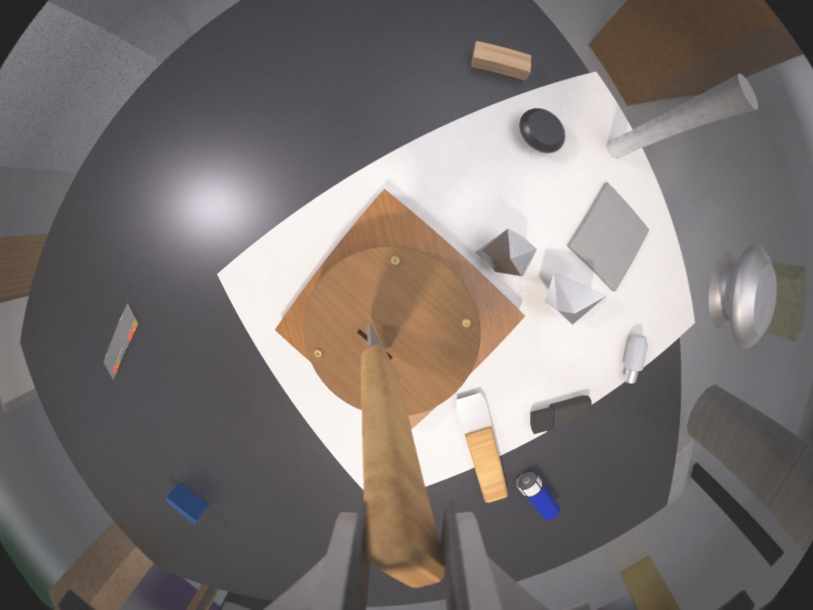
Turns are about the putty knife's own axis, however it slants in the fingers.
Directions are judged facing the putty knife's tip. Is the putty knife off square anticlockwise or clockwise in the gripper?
Clockwise
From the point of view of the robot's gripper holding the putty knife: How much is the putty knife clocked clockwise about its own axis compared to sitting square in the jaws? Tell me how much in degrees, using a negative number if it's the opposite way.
-23
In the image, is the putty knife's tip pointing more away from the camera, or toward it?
Away
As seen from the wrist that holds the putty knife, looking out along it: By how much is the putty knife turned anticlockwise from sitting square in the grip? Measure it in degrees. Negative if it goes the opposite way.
23
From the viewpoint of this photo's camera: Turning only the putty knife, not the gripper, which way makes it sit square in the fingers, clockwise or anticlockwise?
Clockwise
